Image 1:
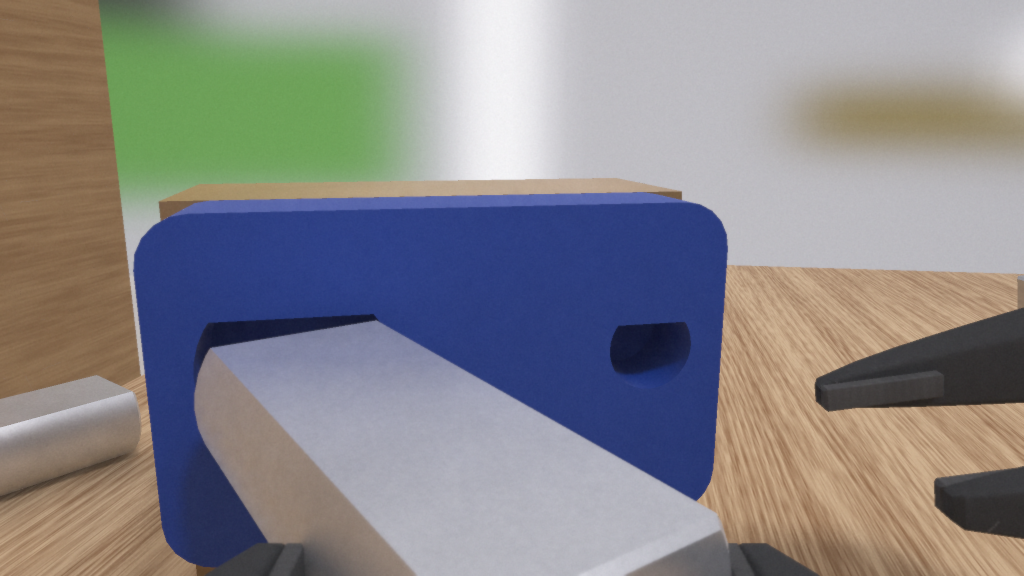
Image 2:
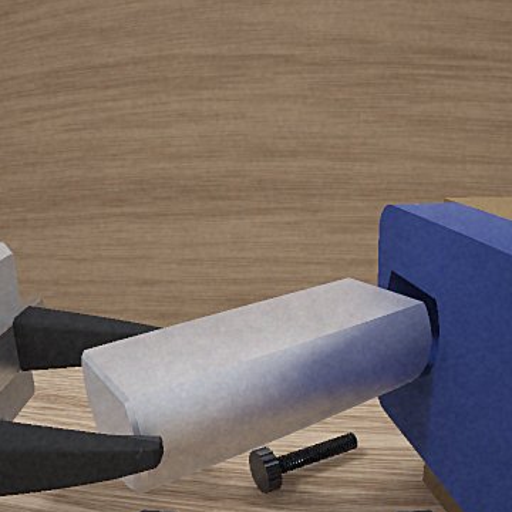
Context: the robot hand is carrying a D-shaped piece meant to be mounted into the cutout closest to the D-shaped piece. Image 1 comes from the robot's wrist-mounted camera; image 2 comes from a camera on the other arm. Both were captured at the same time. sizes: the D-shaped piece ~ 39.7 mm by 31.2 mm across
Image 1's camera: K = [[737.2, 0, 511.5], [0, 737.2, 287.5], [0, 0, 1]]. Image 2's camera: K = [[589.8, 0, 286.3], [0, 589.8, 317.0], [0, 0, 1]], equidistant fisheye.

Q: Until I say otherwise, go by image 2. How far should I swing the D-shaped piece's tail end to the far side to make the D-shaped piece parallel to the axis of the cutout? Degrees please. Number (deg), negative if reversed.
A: +20

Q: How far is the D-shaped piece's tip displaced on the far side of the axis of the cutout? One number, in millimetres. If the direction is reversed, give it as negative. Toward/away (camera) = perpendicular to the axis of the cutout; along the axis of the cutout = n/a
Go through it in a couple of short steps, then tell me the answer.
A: Image 2: leading end at [386, 322], cutout at [410, 318]
Image 1: leading end at [299, 386], cutout at [296, 371]
Let g be the gap along the axis, d the offset away from image 2's camera, and s the offset downward in image 2
s ≈ 0.7 mm
In image 2 it looks 7.7 mm out along the axis: 0.91 g + 0.4 d = 7.7
In image 1 it looks 1.2 mm across the axis (right is positive): -0.82 d + 0.58 s = 1.2
Solving: g = 8.9 mm, d = -1.0 mm
So: -1.0

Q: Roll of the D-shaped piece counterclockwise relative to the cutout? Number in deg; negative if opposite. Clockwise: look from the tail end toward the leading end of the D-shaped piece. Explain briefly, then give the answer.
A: Across its leading end, its midline runs from [385, 364] to [386, 278]
Matched to the cutout, that would run from [385, 364] to [386, 278]
So it's rolled about 0°
So: 0

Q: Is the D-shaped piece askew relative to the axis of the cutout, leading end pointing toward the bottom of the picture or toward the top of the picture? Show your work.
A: Leading end at [386, 322]
50 mm back along its center line: [250, 369]
If it were straight, that would be at [226, 339]
The difference has a component of 30.0 px toward the bottom of the picture
At about 3.59 px/mm, that's 30.0 / 3.59 = 8.4 mm
Its tail end leans asin(8.4 / 50) = 10° that way, so its leading end points toward the top of the picture
So: Up
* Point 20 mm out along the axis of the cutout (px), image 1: [289, 406]
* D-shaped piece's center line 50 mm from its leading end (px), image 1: [419, 495]
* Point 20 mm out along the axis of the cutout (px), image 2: [351, 324]
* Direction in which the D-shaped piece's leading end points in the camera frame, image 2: [0.81, -0.24, 0.53]
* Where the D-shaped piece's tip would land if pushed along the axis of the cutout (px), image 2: [412, 320]
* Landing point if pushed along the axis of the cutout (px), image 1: [302, 372]
